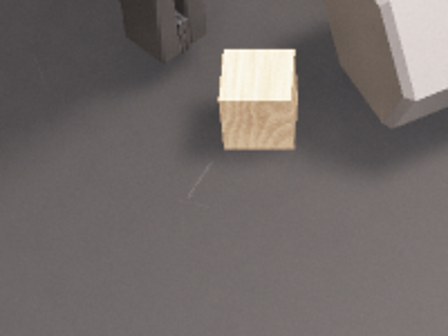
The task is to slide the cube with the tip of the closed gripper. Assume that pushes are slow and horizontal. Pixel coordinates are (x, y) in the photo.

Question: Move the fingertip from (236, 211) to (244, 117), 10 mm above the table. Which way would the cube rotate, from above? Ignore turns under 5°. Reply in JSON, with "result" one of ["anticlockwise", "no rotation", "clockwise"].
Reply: {"result": "clockwise"}
